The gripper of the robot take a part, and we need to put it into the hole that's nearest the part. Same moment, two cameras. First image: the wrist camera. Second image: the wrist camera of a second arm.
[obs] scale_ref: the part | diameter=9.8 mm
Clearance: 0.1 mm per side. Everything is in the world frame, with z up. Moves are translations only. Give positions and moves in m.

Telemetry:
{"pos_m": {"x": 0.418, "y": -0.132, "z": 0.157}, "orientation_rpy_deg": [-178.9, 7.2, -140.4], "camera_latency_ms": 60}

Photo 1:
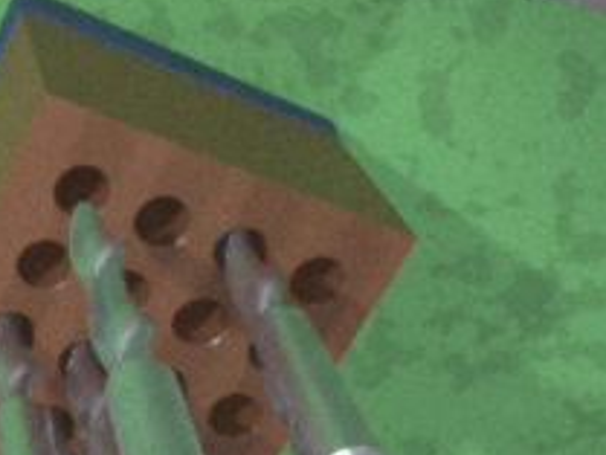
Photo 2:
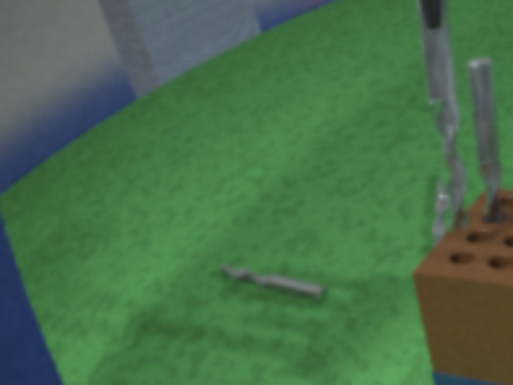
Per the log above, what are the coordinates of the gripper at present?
{"x": 0.418, "y": -0.132, "z": 0.157}
